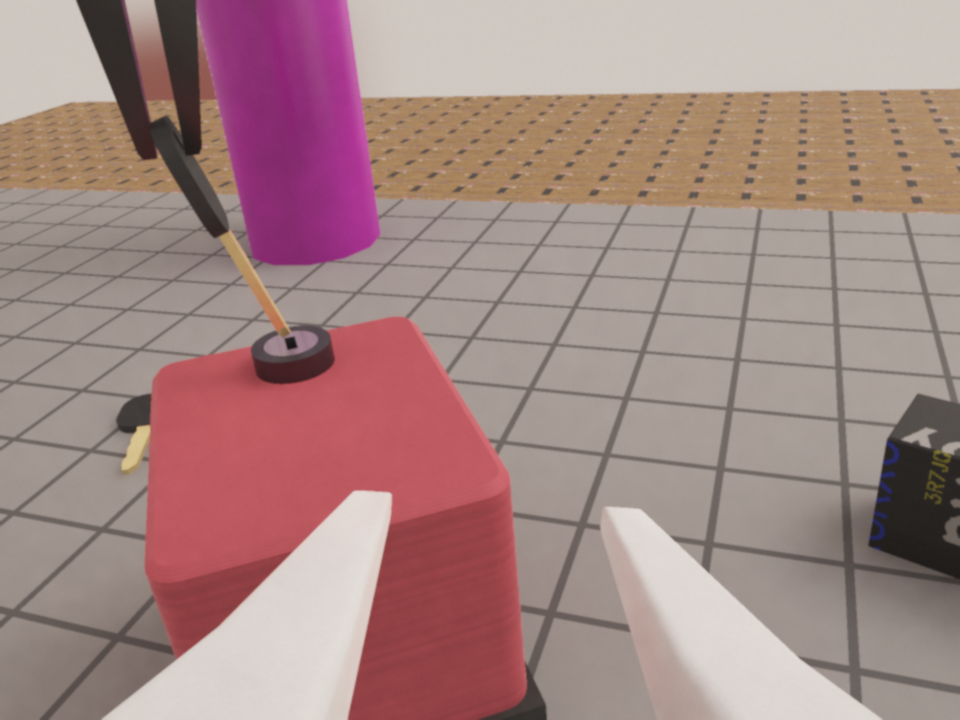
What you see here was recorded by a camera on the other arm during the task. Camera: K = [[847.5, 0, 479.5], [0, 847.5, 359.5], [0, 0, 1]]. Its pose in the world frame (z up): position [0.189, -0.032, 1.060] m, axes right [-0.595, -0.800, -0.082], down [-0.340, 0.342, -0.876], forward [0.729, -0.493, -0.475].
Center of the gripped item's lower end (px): (286, 334)
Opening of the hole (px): (291, 343)
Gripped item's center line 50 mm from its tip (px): (163, 131)
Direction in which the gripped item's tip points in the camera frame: [0.37, 0.78, 0.50]
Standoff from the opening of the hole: 2.6 mm
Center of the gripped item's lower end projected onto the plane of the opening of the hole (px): (288, 344)
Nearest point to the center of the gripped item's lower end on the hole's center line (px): (288, 332)
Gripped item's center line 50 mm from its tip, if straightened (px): (237, 109)

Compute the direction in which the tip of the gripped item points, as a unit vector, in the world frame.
[-0.12, -0.27, -0.95]

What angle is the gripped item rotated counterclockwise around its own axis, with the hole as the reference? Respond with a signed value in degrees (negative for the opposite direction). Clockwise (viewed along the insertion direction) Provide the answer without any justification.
0

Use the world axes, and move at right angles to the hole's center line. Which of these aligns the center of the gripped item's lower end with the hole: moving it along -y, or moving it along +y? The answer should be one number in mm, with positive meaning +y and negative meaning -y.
-0.8

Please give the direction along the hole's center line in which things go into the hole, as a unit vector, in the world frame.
[0.00, 0.00, -1.00]
